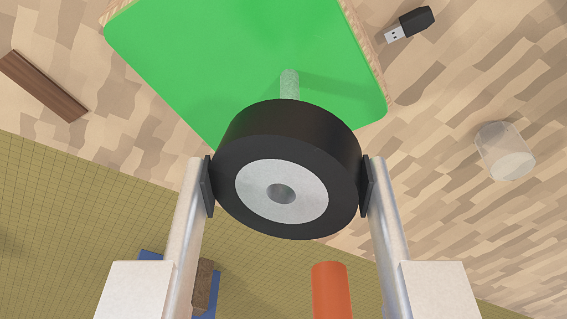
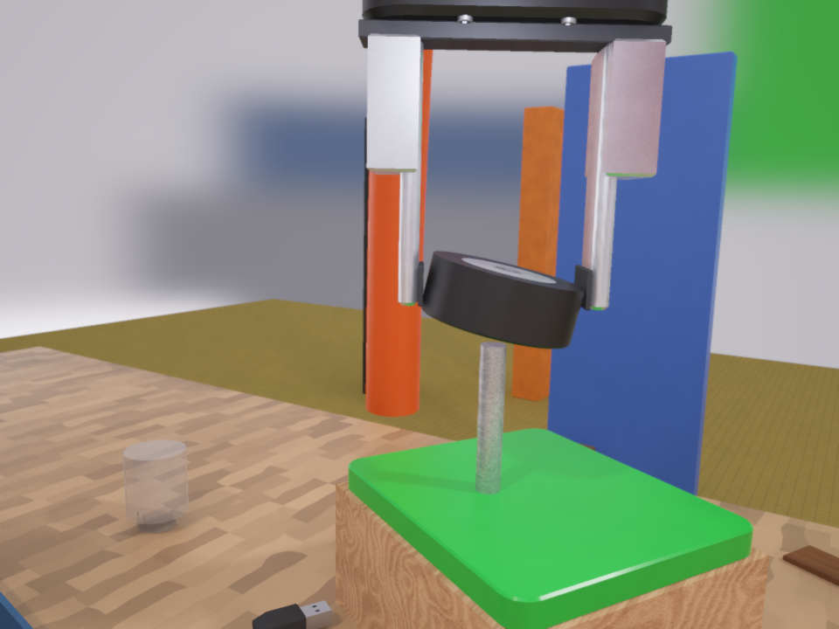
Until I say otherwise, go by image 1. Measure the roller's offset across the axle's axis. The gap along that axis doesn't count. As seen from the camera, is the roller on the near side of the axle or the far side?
near
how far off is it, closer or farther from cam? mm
closer, 5.9 mm
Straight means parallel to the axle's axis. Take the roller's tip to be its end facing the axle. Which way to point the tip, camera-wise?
Toward the camera.
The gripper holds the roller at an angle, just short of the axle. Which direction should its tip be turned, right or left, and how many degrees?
Left, 12 degrees
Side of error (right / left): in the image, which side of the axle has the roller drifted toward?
Right
